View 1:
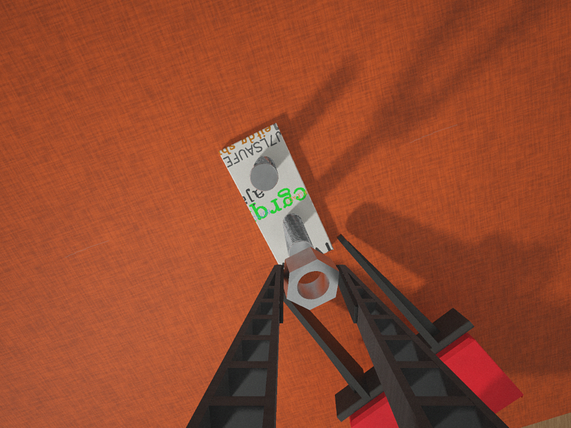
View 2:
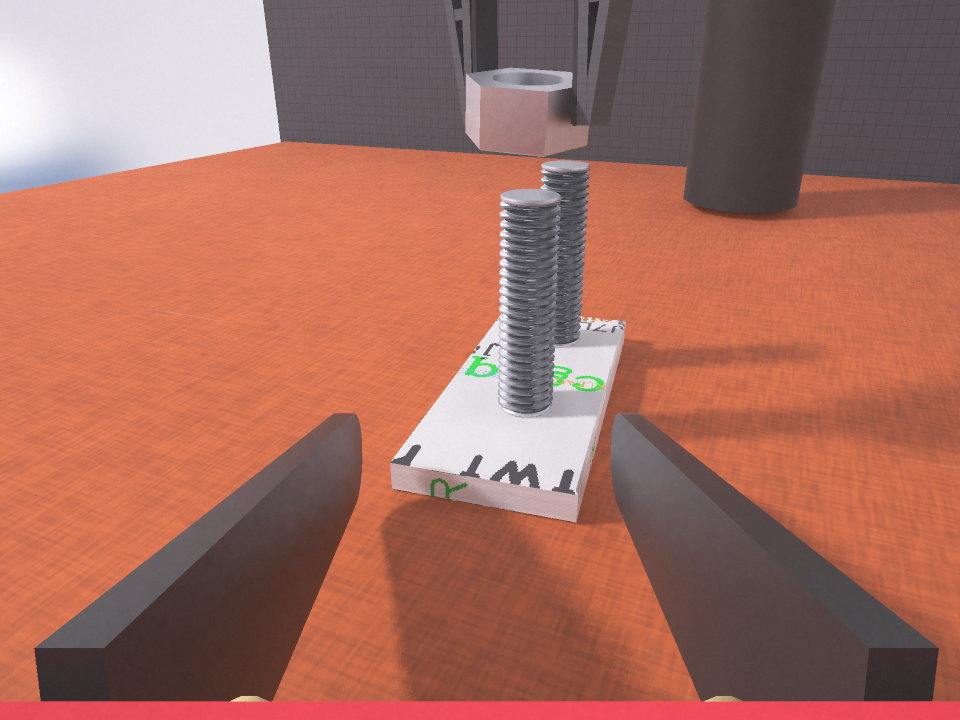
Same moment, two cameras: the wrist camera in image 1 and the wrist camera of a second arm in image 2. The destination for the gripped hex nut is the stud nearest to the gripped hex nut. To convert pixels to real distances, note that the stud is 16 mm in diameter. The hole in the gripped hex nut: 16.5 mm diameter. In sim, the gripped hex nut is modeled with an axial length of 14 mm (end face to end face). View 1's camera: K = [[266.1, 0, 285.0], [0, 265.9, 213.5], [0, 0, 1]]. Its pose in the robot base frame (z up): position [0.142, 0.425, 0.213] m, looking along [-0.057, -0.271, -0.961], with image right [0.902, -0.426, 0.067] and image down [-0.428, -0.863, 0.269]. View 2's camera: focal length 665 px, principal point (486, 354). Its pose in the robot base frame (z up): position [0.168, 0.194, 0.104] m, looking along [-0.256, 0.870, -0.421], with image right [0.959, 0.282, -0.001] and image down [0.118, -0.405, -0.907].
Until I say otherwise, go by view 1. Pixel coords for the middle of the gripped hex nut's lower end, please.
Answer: (306, 270)

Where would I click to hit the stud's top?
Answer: (301, 253)

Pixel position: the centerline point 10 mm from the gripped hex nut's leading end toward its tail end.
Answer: (311, 281)

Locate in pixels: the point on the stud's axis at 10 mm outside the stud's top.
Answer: (303, 260)

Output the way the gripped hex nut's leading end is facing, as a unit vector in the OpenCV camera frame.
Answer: [-0.17, -0.34, 0.93]

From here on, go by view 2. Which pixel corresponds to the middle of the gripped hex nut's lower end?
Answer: (525, 139)

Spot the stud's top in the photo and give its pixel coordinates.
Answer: (530, 194)

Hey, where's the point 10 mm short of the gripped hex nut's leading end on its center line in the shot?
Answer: (527, 95)

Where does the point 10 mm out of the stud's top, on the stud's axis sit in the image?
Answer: (531, 153)

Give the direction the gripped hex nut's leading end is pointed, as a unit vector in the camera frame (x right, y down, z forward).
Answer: [-0.02, 0.85, 0.53]

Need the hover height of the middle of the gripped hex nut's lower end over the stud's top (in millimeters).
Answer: 13.7

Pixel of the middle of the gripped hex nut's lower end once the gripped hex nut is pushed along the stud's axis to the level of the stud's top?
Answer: (523, 197)

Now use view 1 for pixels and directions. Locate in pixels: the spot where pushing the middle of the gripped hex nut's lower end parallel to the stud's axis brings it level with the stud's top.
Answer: (303, 259)

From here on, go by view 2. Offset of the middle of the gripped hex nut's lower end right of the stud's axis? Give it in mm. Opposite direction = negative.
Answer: -1.7

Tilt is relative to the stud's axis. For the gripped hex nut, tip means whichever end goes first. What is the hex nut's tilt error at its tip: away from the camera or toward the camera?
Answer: The tip is off by 7.2° away from the camera.

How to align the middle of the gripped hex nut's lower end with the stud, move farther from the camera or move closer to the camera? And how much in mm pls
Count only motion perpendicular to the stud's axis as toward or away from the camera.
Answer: 4.1 mm farther
